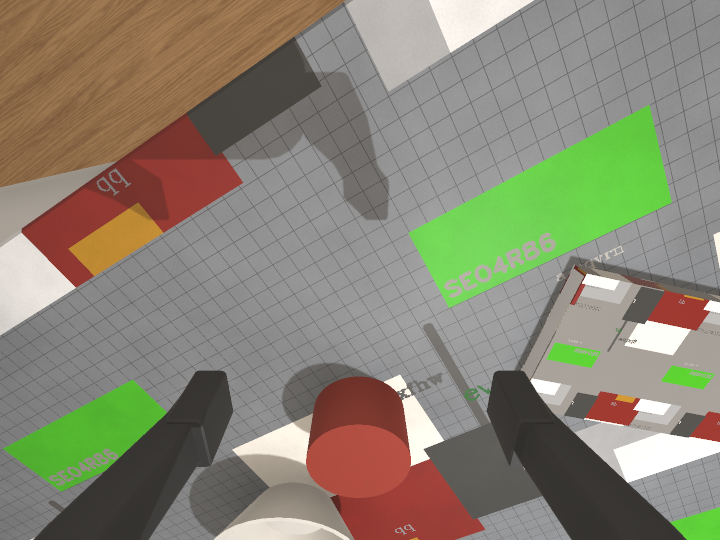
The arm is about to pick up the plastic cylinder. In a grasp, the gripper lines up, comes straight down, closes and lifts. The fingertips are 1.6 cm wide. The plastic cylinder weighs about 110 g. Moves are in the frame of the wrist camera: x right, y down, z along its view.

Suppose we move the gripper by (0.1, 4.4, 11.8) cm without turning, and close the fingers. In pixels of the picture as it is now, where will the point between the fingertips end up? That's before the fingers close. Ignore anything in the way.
(361, 399)

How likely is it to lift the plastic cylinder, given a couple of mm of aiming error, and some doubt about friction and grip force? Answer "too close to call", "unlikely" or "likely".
likely
